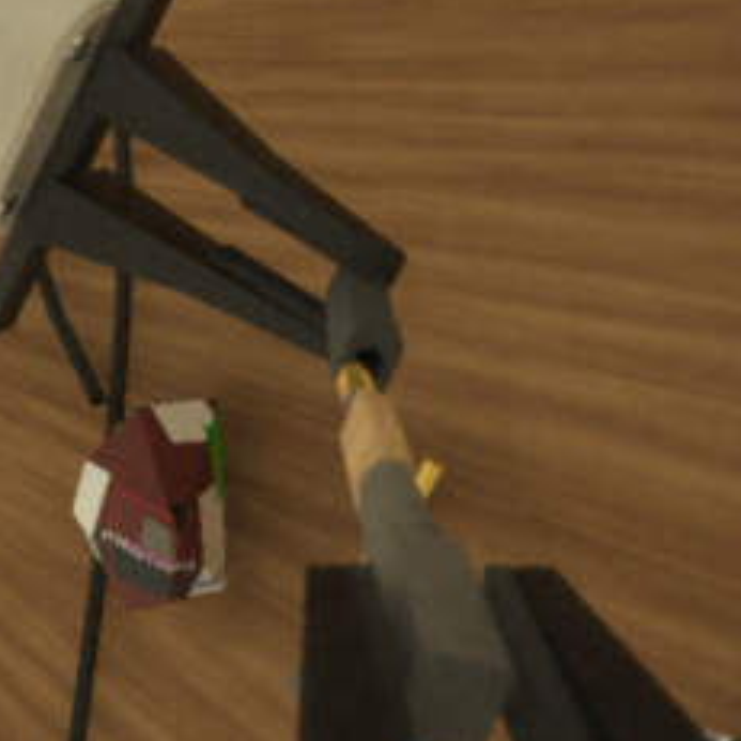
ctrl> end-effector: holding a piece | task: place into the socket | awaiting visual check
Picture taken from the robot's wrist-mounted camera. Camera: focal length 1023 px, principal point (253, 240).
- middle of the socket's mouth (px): (368, 364)
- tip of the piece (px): (352, 376)
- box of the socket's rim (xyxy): [350, 348, 385, 379]
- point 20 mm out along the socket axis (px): (377, 416)
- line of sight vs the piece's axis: 22°
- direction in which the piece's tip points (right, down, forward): [-0.01, -0.24, 0.97]
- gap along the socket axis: 1.5 mm
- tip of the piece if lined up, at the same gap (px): (368, 367)
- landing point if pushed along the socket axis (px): (352, 373)
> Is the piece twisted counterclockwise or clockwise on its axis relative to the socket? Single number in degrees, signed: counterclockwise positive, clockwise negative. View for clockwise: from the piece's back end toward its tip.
3
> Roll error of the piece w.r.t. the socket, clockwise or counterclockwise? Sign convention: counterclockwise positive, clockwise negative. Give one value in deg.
3
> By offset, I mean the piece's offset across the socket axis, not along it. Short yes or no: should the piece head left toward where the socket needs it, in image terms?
No
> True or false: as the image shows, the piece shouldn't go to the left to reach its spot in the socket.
True
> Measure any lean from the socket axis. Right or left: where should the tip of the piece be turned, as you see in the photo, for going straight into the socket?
right
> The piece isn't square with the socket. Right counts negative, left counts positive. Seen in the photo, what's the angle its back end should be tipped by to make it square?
3°
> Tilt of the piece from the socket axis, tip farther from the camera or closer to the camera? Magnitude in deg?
0°
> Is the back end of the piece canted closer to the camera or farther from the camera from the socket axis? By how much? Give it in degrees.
0°
